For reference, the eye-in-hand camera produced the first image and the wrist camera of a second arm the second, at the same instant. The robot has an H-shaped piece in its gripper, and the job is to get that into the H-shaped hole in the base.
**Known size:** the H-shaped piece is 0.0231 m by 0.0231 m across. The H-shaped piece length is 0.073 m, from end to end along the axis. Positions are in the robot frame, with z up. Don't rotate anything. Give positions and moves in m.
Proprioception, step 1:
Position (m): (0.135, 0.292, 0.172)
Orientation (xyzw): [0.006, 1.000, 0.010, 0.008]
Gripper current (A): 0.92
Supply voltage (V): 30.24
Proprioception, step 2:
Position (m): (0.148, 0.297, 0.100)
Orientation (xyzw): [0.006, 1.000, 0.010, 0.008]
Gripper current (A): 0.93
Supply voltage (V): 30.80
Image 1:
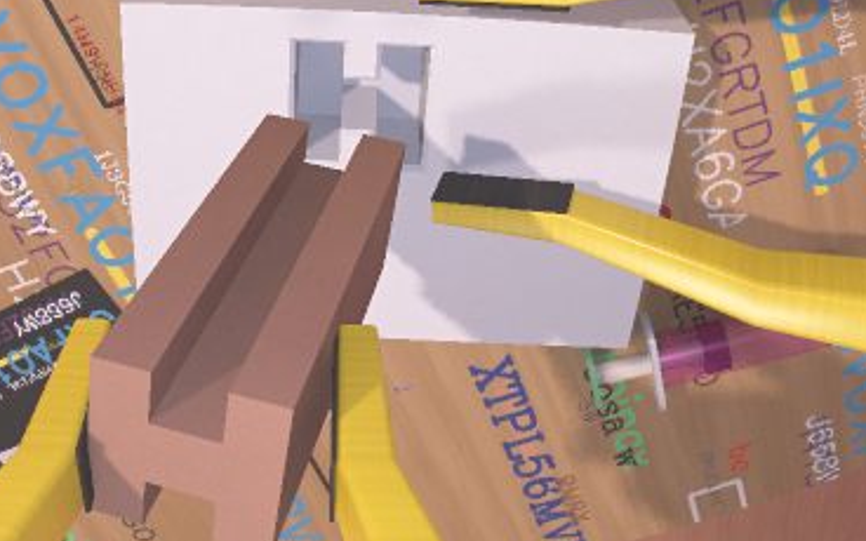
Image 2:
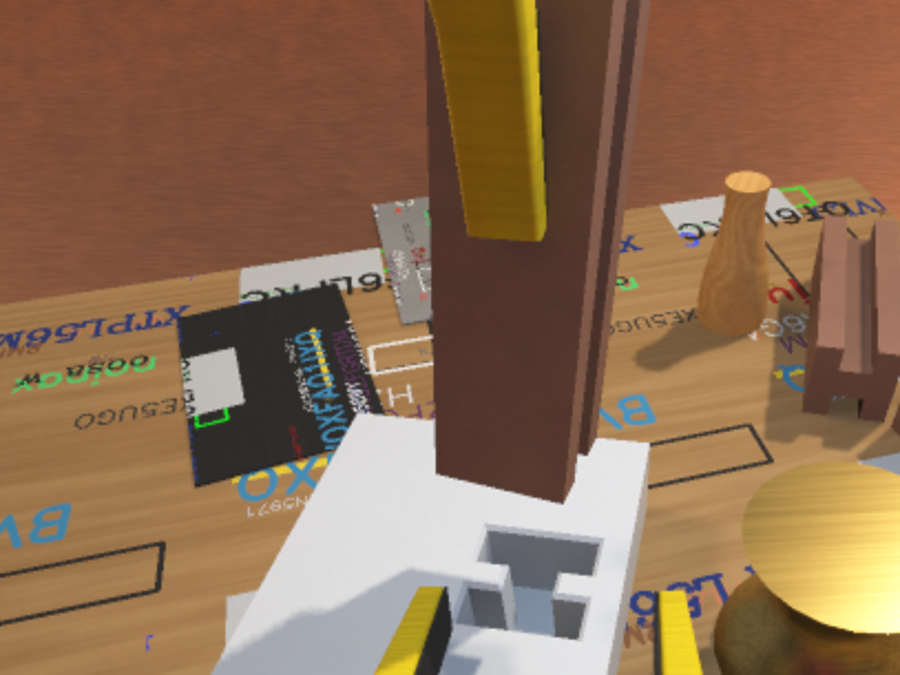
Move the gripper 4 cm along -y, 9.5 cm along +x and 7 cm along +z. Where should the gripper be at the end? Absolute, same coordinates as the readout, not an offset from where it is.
(0.243, 0.257, 0.170)

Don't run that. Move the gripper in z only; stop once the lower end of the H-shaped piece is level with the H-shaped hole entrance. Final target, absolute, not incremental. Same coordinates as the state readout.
(0.148, 0.297, 0.070)
